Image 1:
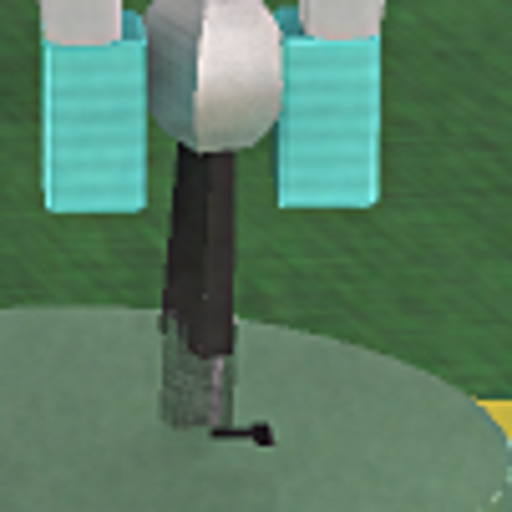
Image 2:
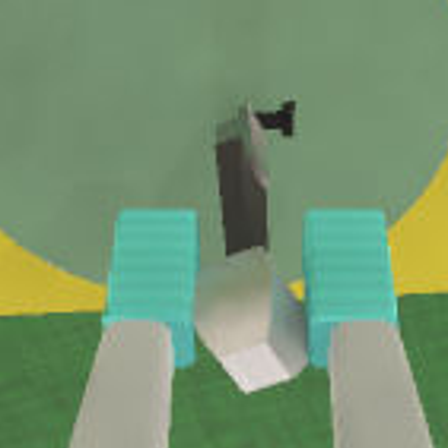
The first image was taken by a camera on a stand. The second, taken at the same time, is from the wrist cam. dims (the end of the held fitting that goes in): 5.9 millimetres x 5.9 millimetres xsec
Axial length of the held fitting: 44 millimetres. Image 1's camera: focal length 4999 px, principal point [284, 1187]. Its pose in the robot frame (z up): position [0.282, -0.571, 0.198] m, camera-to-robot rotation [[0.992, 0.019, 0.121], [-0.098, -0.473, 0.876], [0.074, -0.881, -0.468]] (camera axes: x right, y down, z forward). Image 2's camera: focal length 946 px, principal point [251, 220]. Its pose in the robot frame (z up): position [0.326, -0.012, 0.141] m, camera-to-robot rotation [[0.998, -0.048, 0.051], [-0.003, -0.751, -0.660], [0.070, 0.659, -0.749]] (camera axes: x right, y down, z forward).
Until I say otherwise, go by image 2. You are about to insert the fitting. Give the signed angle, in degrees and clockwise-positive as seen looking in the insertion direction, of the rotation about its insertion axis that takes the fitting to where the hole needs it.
+24°
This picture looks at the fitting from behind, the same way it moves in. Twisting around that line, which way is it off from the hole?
Counterclockwise.
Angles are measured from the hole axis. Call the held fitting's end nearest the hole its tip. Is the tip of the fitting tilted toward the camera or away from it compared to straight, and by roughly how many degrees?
Toward the camera, 2°
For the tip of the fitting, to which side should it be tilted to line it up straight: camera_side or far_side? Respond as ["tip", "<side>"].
["tip", "far_side"]
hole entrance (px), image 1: [241, 433]
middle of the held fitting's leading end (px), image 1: [191, 421]
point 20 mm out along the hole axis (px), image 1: [255, 242]
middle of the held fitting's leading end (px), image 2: [238, 125]
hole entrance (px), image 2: [272, 120]
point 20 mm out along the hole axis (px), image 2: [286, 209]
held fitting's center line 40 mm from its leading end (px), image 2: [253, 339]
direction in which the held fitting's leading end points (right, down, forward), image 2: [-0.05, -0.68, 0.73]
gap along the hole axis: 1 mm
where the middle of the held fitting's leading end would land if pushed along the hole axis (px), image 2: [237, 121]
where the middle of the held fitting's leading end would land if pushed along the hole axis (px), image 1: [191, 431]
